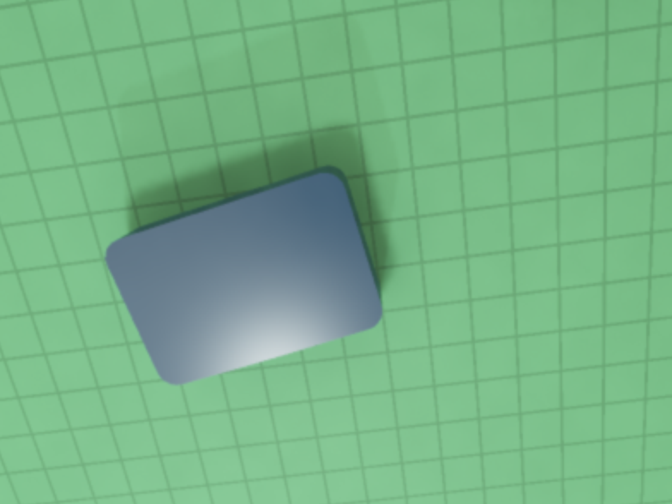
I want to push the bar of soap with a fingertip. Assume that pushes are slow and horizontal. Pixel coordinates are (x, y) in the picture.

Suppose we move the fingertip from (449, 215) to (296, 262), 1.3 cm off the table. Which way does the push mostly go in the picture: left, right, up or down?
left

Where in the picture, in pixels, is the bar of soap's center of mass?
(251, 277)

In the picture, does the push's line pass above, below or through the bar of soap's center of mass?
Through it

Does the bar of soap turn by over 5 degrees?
No
